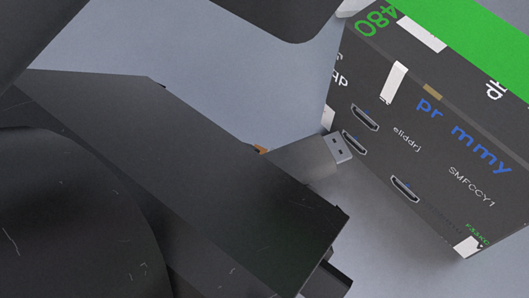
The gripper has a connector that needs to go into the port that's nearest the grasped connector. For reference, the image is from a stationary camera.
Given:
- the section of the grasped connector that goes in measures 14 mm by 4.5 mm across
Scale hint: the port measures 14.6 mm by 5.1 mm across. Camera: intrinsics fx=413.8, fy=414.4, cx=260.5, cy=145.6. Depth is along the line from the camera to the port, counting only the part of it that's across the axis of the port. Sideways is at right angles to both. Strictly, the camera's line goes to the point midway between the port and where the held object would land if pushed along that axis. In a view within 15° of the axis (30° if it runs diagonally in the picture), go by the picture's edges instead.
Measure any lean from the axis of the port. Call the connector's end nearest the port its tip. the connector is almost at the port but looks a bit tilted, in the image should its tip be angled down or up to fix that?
its tip should be angled up.
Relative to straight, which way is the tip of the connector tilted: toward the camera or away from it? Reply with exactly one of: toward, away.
toward
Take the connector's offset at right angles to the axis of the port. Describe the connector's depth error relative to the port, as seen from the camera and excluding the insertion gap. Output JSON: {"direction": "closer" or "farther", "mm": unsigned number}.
{"direction": "closer", "mm": 7.0}
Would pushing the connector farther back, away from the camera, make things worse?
No
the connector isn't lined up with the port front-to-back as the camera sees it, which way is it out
forward, toward the camera
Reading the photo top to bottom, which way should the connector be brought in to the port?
Toward the bottom
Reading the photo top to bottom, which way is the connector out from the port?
Toward the top
